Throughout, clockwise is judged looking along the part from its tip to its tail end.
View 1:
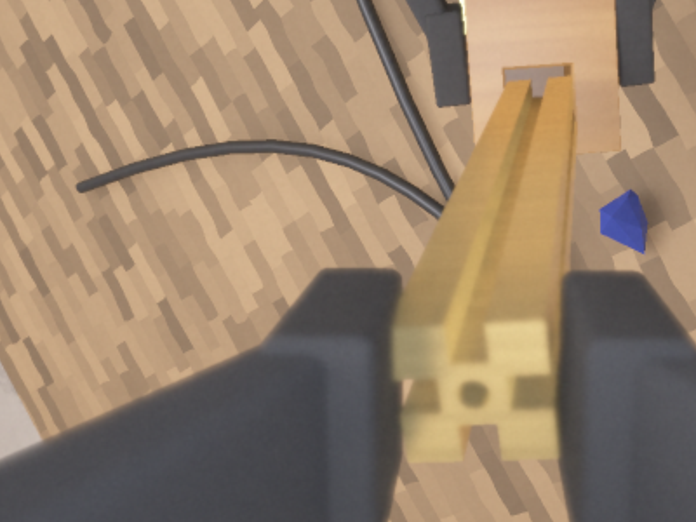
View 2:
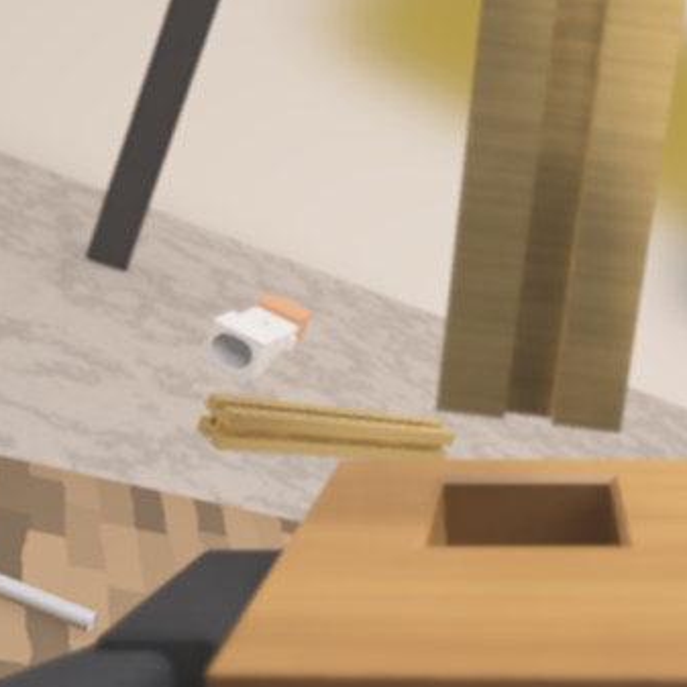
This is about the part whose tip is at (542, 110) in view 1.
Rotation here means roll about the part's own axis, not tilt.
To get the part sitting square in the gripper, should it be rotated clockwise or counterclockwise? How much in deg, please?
Counterclockwise, 7°

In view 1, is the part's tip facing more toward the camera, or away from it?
Away

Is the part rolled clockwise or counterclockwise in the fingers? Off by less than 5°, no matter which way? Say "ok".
Clockwise
